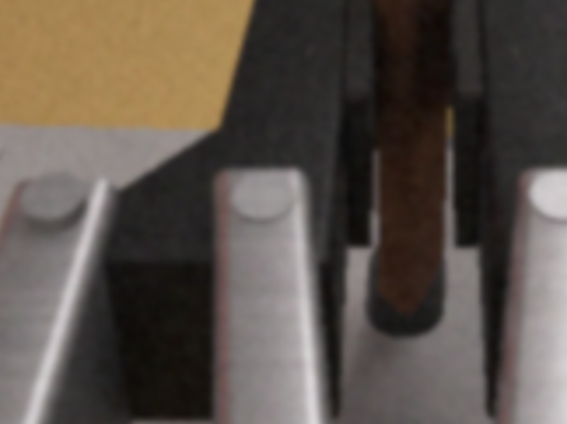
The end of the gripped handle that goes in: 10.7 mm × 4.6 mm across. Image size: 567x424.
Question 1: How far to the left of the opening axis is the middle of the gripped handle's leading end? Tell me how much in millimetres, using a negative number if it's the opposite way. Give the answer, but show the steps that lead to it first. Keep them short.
Lower end at (412, 290), opening at (405, 285)
Gap along the axis ≈ 1.5 mm
Pushed straight in, it lands at (412, 300)
Its miss has a component of 6.8 px right
Scale that way ≈ 9.3 px/mm
Offset = 6.8 / 9.3 = 0.7 mm
=> -0.7
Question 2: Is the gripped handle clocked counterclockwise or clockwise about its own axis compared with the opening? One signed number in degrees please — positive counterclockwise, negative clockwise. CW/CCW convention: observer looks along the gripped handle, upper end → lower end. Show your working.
Across its lower end, its midline runs from (400, 286) to (424, 295)
Matched to the opening, that would run from (399, 290) to (425, 291)
So it's rolled about 22° clockwise
=> -22
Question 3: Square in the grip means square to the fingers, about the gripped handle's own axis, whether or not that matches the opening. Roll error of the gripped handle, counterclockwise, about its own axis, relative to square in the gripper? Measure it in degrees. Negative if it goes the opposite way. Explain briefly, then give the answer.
Across its lower end, its midline runs from (400, 286) to (424, 295)
Square in the fingers, that would run from (399, 290) to (425, 290)
So it's rolled about 24° clockwise
=> -24
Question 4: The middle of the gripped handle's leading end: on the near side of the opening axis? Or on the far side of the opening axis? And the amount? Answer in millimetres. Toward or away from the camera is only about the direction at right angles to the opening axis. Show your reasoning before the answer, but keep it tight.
Lower end at (412, 290), opening at (405, 285)
Gap along the axis ≈ 1.5 mm
Pushed straight in, it lands at (412, 300)
Its miss has a component of 15.4 px to the near side
Scale that way ≈ 7.07 px/mm
Offset = 15.4 / 7.07 = 2.2 mm
=> 2.2 mm to the near side
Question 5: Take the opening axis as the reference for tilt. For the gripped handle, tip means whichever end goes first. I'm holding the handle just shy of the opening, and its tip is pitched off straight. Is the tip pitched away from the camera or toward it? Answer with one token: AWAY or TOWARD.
AWAY
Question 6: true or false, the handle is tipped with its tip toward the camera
false
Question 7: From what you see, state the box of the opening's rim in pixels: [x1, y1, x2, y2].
[364, 236, 446, 338]
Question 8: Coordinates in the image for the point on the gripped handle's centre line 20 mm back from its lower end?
(412, 155)
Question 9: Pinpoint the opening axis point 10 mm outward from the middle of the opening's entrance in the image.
(405, 217)
